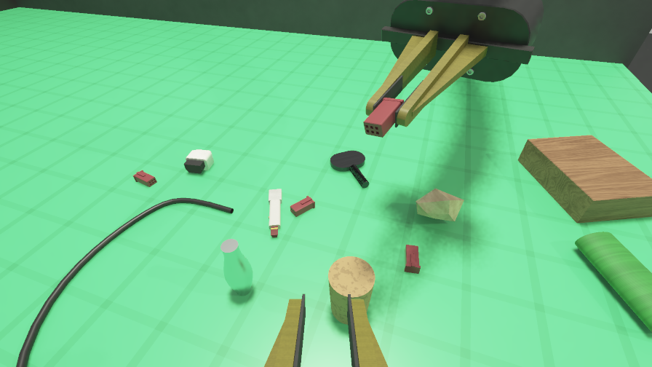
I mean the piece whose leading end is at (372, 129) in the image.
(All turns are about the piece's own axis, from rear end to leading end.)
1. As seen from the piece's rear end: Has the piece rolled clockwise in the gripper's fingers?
Yes

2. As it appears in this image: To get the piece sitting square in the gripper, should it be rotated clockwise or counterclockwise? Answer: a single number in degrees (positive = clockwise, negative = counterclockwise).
9
